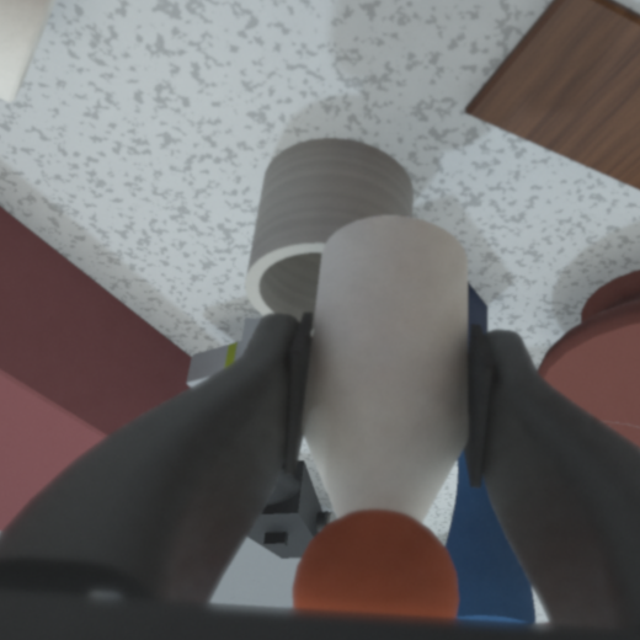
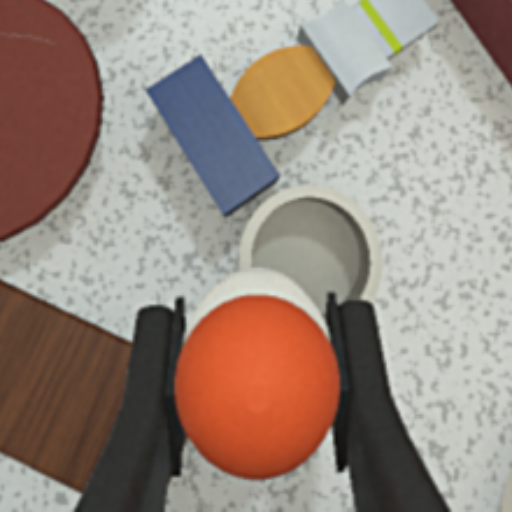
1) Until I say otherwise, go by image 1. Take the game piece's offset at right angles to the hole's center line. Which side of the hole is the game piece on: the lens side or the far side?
the lens side

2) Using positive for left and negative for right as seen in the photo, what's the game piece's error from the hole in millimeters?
-10 mm
